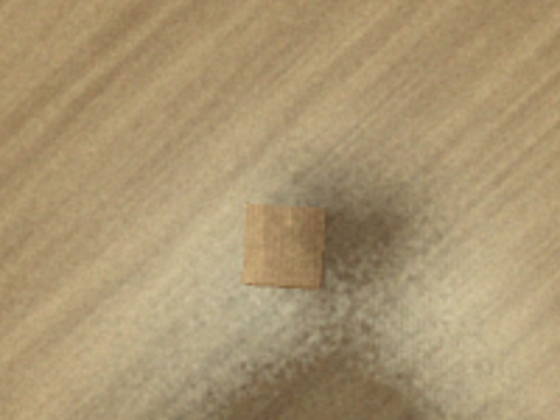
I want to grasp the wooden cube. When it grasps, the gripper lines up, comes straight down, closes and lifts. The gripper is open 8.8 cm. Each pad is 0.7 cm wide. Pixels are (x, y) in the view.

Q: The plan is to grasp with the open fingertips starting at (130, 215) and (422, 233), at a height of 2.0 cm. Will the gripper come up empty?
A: No
